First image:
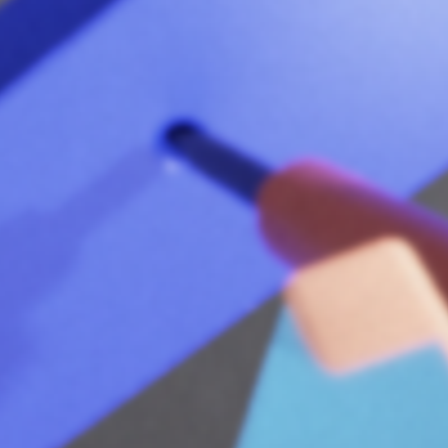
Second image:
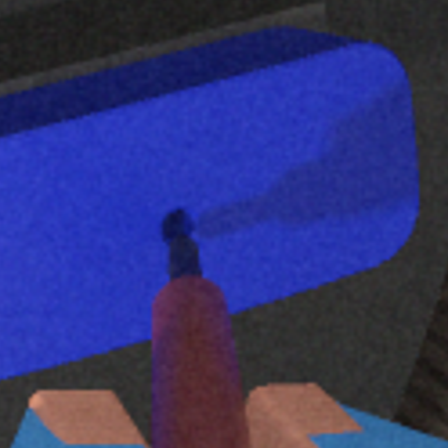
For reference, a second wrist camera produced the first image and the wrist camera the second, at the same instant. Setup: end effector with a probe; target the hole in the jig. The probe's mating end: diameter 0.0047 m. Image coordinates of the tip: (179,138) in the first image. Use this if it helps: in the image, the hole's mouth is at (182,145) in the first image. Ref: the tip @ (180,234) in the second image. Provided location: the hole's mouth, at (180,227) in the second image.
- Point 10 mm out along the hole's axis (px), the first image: (196,187)
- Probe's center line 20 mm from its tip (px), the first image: (261,187)
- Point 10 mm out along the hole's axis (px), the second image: (205,247)
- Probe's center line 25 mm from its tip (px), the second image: (188,300)
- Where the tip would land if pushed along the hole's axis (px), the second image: (180,233)
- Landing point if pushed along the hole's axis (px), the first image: (179,137)
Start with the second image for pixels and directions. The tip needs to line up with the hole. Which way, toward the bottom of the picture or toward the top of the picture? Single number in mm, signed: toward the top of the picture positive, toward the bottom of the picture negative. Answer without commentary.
1.0
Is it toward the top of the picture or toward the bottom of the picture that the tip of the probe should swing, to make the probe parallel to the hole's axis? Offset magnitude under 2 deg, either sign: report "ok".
Down
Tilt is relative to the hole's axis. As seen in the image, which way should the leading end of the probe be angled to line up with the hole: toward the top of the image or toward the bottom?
bottom
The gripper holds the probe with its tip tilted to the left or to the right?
The tip is tilted to the right.
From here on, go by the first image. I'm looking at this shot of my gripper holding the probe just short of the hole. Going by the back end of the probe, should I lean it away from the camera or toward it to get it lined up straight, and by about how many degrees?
Away from the camera, 7°
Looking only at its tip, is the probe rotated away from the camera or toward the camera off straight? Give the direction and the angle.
Away from the camera, 7°
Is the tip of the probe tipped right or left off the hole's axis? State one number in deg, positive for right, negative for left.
-18
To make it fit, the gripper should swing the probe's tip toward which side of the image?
Right
